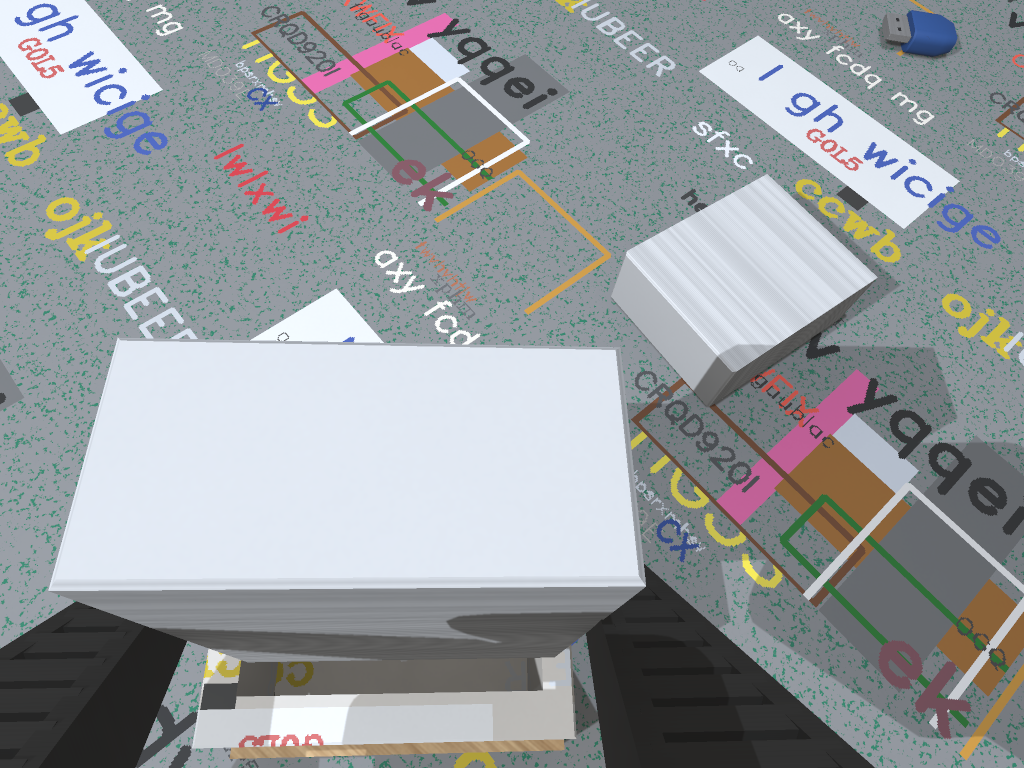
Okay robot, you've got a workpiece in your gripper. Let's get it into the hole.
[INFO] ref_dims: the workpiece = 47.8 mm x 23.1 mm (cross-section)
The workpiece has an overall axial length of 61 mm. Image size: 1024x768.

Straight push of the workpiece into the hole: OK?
Not yet. Shift the workpiece 3 mm left. Then guide it straight in.
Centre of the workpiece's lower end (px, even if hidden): (407, 585)
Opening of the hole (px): (396, 607)
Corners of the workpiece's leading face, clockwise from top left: (272, 521), (543, 521), (549, 653), (254, 657)
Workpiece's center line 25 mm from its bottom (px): (396, 549)
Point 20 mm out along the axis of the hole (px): (387, 587)
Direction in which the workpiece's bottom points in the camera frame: [-0.08, 0.45, 0.89]
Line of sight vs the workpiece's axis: 11°
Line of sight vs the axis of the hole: 10°

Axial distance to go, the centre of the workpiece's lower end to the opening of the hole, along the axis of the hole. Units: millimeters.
Unclear from nearly end-on: about 6 to 21 mm. A look from the side would settle it.
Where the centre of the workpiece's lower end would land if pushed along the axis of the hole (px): (412, 603)
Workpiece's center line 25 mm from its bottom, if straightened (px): (396, 549)
